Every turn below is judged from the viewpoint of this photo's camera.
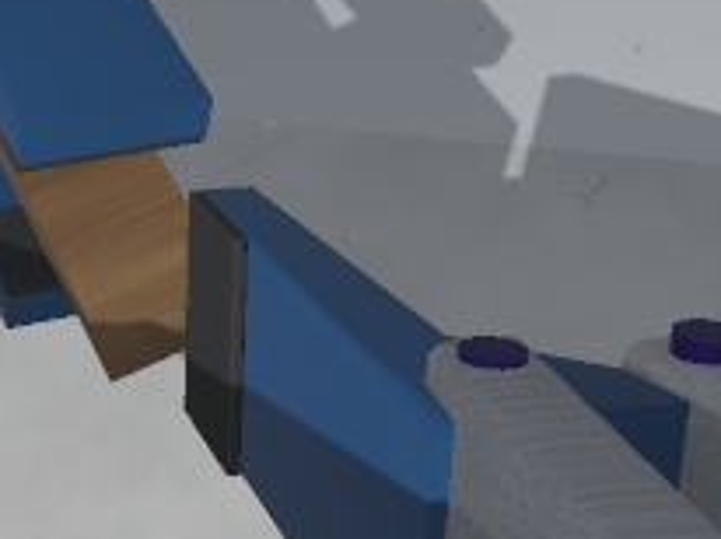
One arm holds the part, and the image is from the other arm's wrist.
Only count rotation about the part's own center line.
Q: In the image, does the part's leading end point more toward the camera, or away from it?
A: toward

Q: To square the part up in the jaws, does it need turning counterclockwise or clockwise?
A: clockwise
